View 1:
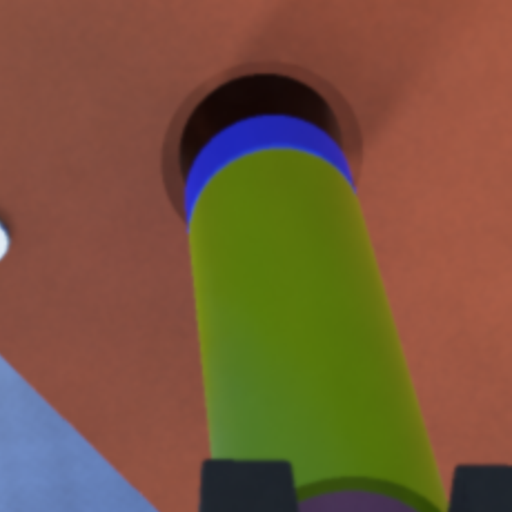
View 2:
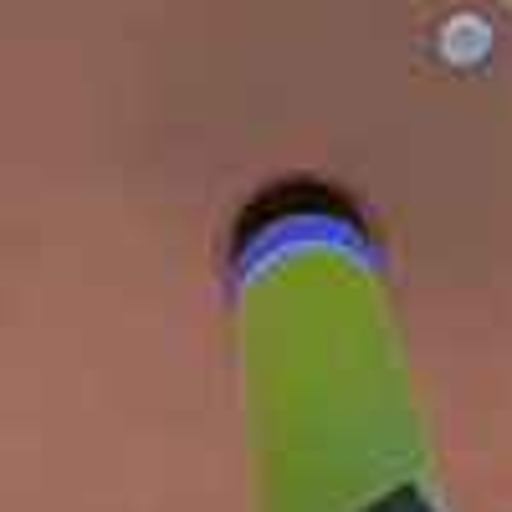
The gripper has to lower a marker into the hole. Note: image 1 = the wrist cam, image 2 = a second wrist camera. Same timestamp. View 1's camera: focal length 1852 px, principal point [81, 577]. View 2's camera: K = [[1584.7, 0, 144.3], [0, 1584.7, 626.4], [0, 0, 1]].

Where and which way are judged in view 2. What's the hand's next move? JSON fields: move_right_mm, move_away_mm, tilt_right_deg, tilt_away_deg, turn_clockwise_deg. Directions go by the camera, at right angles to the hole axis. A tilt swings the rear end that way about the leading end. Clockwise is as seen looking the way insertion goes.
{"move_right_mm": 0.1, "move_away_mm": 0.0, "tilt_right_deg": 0, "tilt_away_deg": 0, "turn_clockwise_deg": 0}

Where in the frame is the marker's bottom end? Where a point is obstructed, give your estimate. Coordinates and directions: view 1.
[267, 191]

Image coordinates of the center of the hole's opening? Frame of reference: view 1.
[261, 160]

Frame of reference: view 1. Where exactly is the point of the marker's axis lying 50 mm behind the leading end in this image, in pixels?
[318, 448]

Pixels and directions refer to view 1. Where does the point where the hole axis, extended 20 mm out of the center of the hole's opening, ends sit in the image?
[276, 241]

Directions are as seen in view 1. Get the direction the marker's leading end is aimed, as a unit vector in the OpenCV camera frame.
[0.01, -0.56, 0.83]

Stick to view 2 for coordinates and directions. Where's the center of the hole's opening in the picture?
[300, 254]

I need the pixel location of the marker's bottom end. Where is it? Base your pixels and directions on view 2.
[304, 280]

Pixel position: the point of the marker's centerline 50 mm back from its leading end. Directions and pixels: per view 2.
[344, 499]

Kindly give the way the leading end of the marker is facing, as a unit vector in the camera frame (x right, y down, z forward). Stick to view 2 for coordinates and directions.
[0.01, -0.57, 0.82]

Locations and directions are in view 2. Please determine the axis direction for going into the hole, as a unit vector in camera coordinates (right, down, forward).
[0.01, -0.57, 0.82]

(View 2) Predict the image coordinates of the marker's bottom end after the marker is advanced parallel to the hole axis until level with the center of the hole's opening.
[299, 254]

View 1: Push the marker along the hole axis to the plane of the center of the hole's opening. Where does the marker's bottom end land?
[262, 160]
